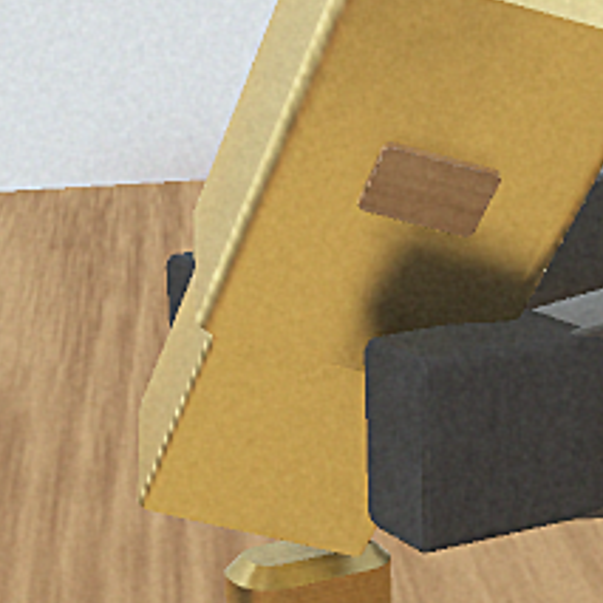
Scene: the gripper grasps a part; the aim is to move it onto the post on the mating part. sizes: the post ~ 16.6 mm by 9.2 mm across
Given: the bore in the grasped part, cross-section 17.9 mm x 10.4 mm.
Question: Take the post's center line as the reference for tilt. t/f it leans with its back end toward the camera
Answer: true
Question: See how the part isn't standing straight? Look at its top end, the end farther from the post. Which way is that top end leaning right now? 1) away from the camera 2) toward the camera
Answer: 2
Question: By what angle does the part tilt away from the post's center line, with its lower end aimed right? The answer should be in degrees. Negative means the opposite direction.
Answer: -21
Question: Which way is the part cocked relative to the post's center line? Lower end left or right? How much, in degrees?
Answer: 21 degrees left
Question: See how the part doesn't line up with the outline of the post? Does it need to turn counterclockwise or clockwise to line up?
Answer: counterclockwise
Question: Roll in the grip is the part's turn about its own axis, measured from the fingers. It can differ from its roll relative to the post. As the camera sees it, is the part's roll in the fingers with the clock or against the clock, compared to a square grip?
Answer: with the clock
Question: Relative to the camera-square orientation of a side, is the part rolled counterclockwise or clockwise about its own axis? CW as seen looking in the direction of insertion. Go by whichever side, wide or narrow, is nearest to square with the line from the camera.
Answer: Counterclockwise
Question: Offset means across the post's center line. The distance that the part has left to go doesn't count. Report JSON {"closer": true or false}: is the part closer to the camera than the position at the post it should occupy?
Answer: {"closer": false}
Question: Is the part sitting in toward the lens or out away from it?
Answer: out
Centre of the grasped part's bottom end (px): (249, 479)
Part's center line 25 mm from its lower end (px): (339, 287)
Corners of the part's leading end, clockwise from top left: (138, 401), (353, 451), (363, 560), (136, 510)
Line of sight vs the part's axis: 49 degrees
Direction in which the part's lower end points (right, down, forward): [-0.29, 0.70, 0.65]
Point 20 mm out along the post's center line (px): (300, 348)
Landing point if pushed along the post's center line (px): (252, 543)
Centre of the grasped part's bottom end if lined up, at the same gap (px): (305, 482)
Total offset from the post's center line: 5.6 mm
